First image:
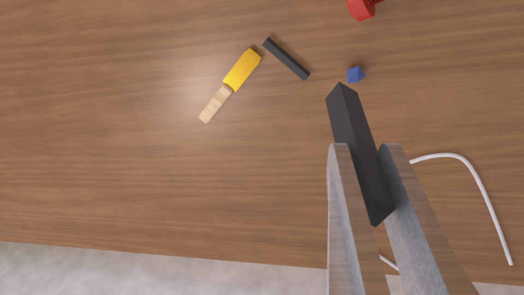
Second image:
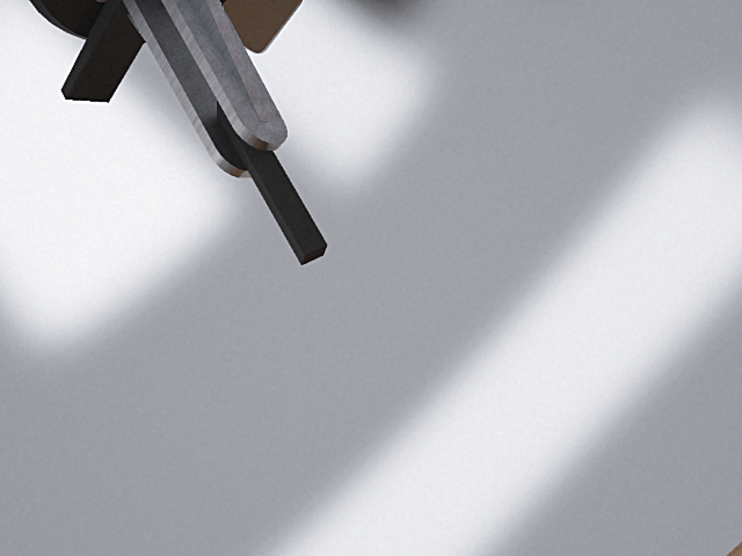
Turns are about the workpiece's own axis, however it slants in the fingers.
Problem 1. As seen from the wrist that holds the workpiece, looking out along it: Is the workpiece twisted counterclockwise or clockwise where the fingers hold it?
clockwise
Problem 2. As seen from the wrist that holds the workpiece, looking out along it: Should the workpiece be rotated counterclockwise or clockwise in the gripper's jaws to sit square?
counterclockwise
